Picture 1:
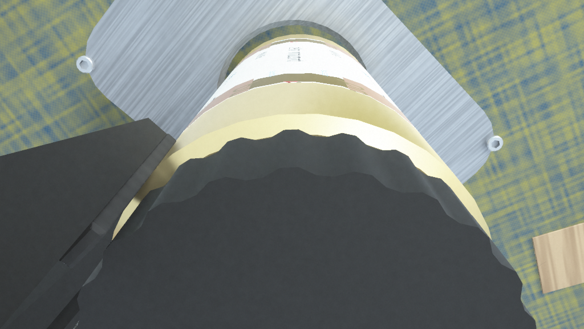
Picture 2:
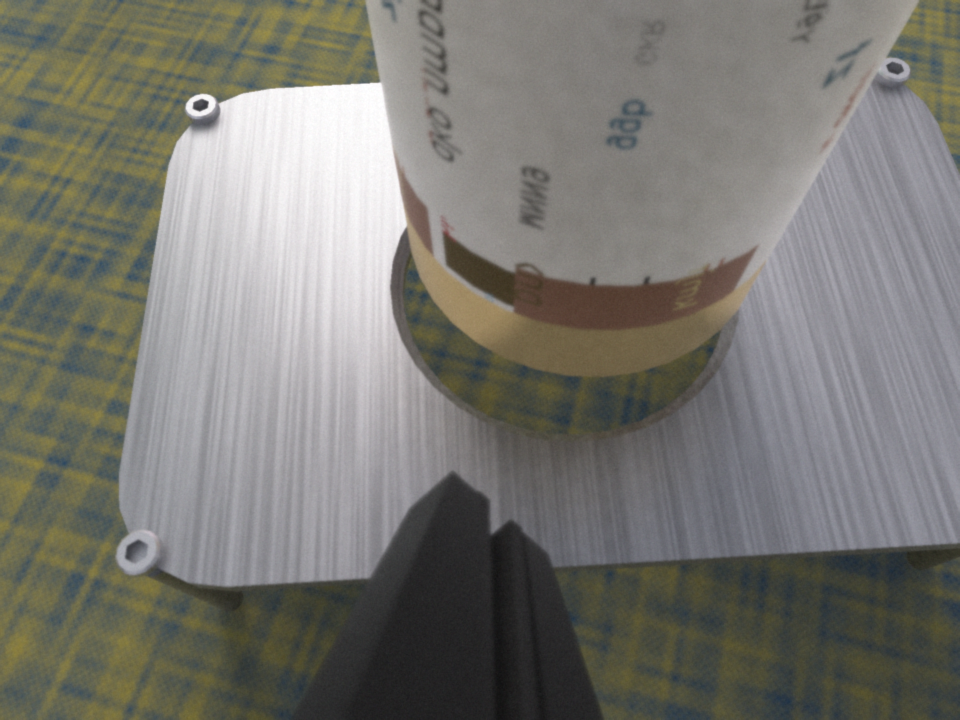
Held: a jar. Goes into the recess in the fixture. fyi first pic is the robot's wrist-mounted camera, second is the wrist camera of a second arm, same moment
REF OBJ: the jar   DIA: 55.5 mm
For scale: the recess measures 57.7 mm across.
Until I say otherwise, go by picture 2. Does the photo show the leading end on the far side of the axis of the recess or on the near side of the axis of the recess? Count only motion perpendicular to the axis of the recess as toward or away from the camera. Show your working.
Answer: Picture 2: leading end at (581, 225), recess at (563, 277)
Picture 1: leading end at (299, 111), recess at (293, 101)
Let g be the gap along the axis, d the offset away from picture 2's camera, and s the offset to the right in picture 2
s ≈ 1.6 mm
In picture 2 it looks 8.7 mm out along the axis: 0.54 g + 0.84 d - 0.01 s = 8.7
In picture 1 it looks 3.9 mm out along the axis: 0.23 g - 0.53 d + 0.82 s = 3.9
Solving: g = 14.2 mm, d = 1.3 mm
So: Far side
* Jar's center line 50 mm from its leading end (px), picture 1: (299, 160)
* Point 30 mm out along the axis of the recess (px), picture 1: (293, 121)
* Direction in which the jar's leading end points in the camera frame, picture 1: [0.01, -0.37, 0.93]
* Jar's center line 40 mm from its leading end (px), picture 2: (617, 16)
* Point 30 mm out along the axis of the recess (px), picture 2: (581, 163)
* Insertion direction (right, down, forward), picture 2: [0.02, 0.44, 0.90]
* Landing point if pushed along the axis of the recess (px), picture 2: (573, 273)
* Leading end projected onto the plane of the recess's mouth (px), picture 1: (298, 102)
